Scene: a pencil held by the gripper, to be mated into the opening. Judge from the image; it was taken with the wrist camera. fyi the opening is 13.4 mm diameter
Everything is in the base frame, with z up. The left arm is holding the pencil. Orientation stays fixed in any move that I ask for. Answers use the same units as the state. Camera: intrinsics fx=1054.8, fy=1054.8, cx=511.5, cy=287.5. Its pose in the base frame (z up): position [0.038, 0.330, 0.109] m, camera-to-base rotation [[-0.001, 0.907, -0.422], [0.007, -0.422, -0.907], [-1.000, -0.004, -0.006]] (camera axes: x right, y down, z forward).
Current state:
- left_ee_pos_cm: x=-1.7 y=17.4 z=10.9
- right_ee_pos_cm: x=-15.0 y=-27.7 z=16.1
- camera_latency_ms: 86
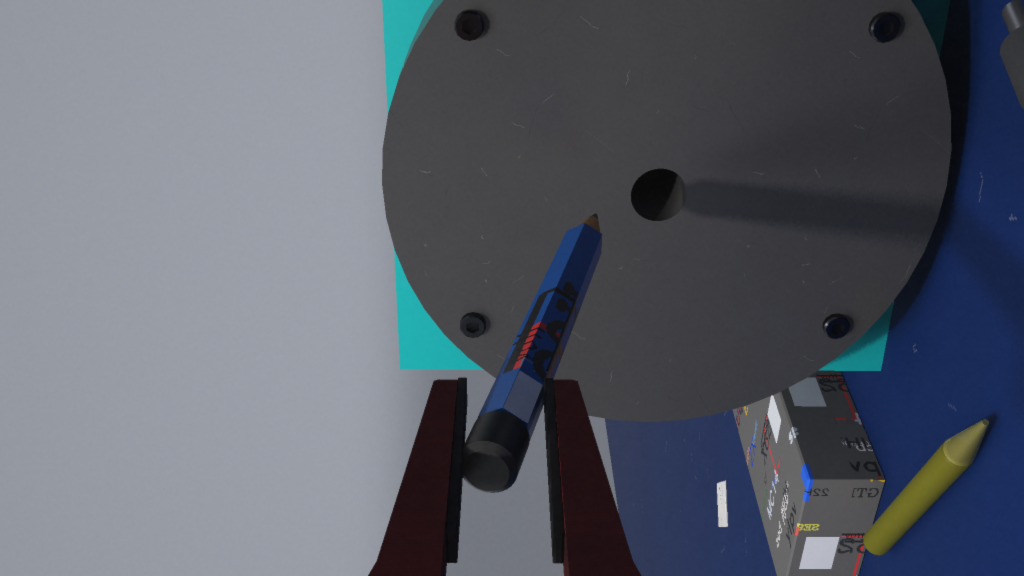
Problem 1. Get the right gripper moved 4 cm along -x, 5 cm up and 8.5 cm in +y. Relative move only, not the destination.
x=-4.0 y=8.5 z=5.0

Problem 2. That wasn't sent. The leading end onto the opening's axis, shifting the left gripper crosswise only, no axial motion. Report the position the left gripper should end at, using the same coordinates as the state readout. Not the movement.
x=-1.6 y=17.2 z=9.3
